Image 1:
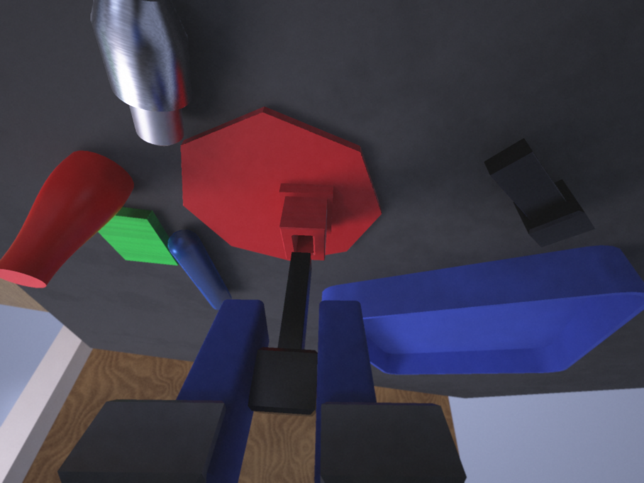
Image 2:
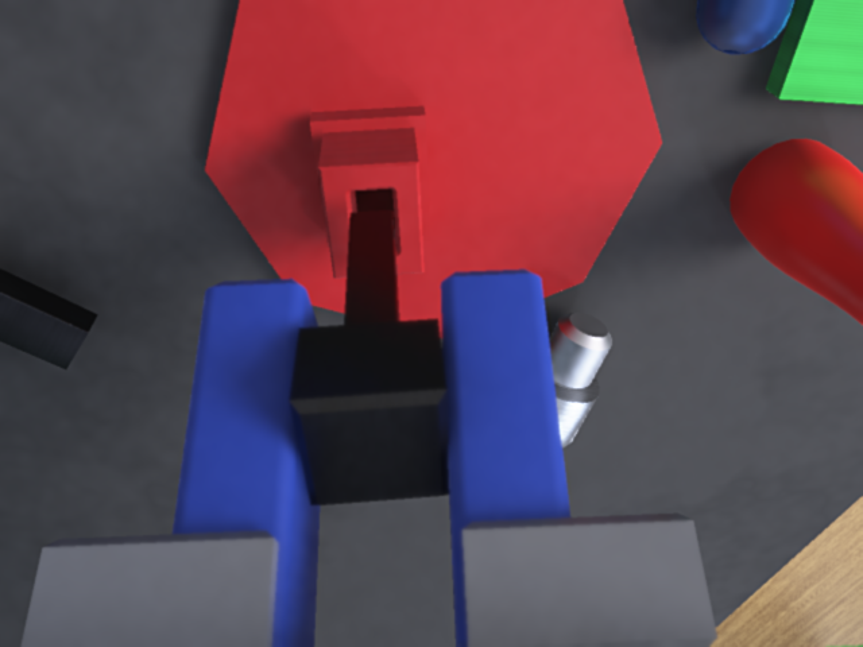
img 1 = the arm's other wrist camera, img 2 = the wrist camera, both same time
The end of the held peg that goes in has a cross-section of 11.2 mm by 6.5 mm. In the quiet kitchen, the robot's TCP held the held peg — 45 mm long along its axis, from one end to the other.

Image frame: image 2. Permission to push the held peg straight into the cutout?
Yes. It's lined up and straight, so slide it straight in.
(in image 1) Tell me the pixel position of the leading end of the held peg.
(302, 261)
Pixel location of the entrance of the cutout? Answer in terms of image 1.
(303, 245)
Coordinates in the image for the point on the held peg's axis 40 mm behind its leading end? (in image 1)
(287, 391)
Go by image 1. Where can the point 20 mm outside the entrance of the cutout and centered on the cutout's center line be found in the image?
(297, 297)
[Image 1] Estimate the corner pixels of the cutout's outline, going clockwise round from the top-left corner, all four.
(293, 235), (312, 236), (313, 254), (295, 253)
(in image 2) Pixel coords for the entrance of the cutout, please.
(374, 223)
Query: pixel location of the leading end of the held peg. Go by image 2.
(374, 243)
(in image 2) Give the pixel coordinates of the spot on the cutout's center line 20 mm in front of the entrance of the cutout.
(374, 292)
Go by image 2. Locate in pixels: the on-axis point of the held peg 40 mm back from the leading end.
(374, 424)
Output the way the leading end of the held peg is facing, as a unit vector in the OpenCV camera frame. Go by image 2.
[-0.07, -0.59, 0.81]
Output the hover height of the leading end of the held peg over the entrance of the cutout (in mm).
6.5 mm
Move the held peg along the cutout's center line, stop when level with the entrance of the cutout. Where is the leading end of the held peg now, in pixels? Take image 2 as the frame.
(374, 223)
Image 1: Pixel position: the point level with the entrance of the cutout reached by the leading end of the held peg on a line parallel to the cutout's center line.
(303, 245)
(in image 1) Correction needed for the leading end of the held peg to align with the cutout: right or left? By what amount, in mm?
0.0 mm
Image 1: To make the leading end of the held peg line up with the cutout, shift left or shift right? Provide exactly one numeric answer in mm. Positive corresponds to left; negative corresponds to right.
0.0
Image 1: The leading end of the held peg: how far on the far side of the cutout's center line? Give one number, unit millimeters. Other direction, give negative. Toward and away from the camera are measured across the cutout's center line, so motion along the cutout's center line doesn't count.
0.0
